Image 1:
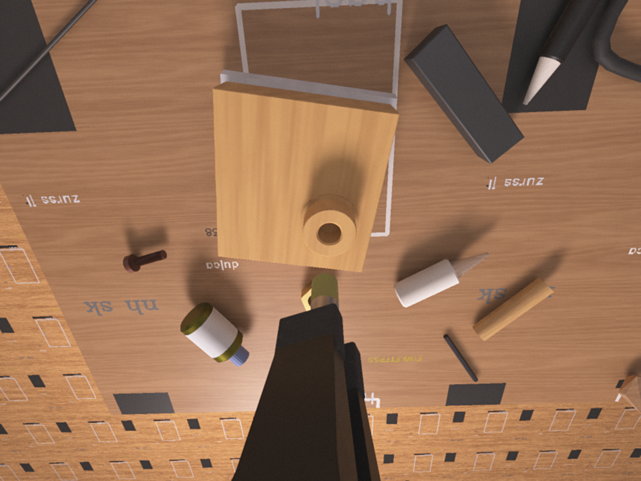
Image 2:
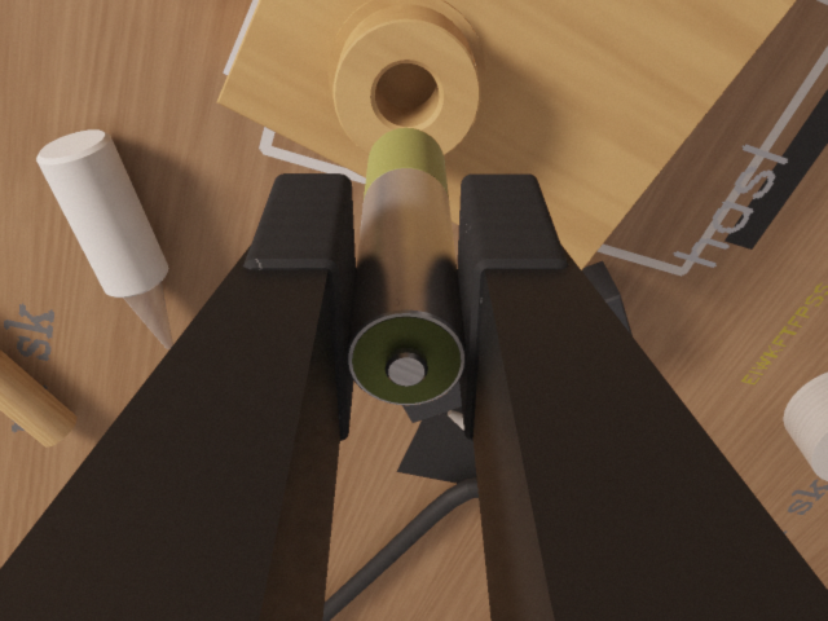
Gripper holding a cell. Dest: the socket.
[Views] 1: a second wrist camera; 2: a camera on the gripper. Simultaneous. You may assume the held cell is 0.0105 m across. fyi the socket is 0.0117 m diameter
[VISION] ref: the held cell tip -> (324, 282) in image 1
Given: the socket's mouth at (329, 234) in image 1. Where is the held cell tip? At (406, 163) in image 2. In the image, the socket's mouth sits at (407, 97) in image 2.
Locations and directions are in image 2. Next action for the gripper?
Shift the cell 3 mm to the far side. Then slide it straight in.
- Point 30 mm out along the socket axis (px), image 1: (330, 269)
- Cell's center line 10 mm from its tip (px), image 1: (324, 299)
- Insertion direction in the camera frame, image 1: [0.01, -0.52, 0.86]
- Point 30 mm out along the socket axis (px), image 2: (407, 161)
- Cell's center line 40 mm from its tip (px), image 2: (406, 335)
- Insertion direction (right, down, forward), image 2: [-0.01, -0.56, 0.83]
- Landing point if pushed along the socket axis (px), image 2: (406, 82)
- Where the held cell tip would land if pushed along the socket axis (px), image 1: (324, 236)
